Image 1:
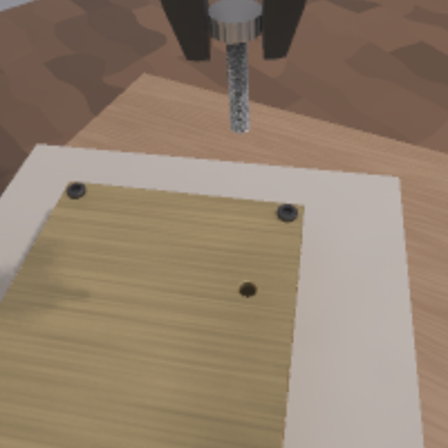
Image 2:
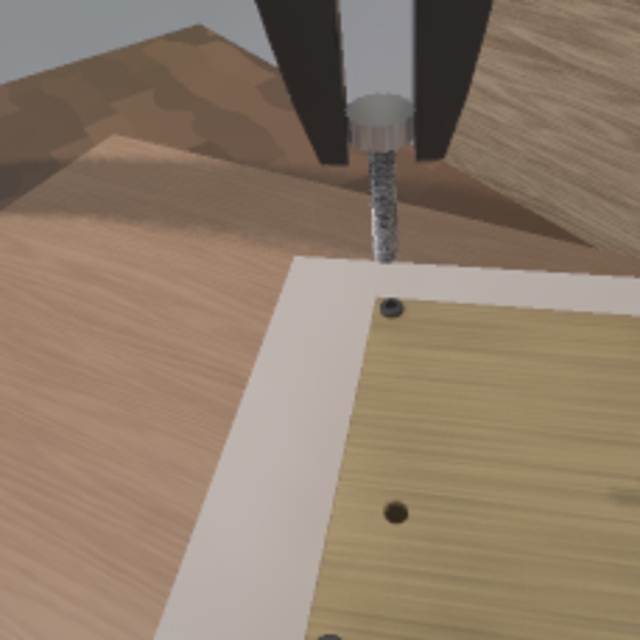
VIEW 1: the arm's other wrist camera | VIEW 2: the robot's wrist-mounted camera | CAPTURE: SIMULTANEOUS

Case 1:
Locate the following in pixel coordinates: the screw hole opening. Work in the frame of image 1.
(247, 288)
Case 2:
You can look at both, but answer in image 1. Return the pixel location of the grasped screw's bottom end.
(240, 127)
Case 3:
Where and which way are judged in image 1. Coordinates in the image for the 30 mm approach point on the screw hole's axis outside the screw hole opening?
(245, 223)
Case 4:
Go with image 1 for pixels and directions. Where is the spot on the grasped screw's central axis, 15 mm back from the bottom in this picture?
(237, 65)
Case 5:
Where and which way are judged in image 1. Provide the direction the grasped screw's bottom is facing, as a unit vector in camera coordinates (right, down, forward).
[0.05, 0.76, 0.65]
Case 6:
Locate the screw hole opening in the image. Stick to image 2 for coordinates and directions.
(396, 511)
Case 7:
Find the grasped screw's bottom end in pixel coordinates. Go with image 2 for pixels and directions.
(386, 257)
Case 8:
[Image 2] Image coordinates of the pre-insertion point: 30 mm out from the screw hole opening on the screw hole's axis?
(393, 431)
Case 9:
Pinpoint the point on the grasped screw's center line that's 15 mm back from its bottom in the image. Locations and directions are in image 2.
(382, 179)
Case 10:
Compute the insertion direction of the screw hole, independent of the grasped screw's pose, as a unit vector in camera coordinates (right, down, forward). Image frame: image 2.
[0.05, 0.76, 0.65]
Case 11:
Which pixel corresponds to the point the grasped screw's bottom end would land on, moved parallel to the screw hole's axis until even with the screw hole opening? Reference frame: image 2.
(395, 483)
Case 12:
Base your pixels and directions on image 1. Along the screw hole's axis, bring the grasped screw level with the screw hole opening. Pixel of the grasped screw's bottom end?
(247, 309)
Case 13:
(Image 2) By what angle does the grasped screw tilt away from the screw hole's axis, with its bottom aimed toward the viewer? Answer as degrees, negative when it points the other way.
0
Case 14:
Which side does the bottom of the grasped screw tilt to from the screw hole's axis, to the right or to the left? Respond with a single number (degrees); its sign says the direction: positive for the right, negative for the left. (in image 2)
0
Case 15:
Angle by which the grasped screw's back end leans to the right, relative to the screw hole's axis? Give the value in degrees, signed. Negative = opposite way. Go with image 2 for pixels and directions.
0
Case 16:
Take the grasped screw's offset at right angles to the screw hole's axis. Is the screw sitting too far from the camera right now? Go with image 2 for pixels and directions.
Yes
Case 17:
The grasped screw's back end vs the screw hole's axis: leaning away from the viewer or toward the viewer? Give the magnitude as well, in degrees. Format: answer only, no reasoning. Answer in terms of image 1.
0 degrees
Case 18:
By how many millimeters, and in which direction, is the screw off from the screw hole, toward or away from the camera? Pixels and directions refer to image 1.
6.9 mm toward the camera
